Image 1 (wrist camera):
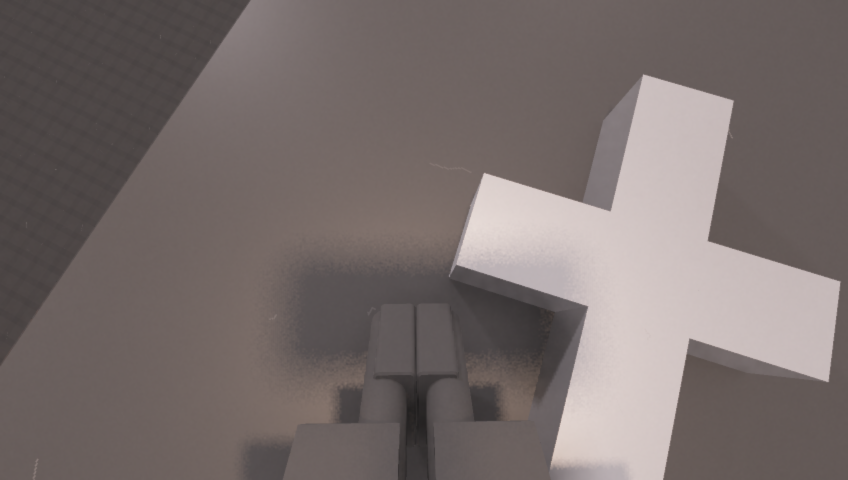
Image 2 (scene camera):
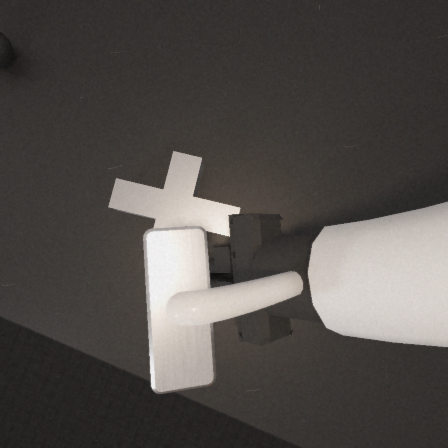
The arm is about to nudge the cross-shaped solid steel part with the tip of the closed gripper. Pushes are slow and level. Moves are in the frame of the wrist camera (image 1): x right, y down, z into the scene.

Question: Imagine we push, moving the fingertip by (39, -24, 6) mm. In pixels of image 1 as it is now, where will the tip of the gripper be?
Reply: (543, 256)

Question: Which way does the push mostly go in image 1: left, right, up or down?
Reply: right

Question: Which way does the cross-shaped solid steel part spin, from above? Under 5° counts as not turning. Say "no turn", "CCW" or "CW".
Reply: CW
